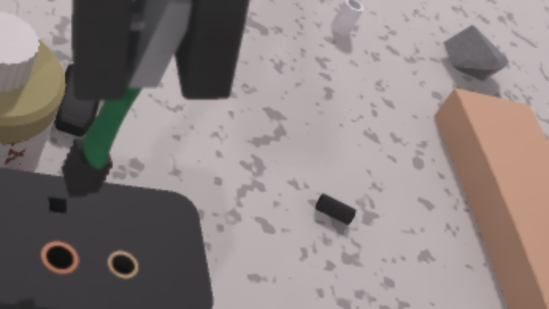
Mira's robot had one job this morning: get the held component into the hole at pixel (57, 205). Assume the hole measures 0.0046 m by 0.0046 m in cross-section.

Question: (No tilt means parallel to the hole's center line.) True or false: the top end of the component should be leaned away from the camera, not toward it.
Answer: True
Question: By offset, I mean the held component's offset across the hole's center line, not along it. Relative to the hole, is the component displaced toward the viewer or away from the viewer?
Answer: Toward the viewer
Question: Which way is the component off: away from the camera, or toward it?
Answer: toward
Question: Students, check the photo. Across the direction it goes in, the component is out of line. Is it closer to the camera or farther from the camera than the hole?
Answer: Closer
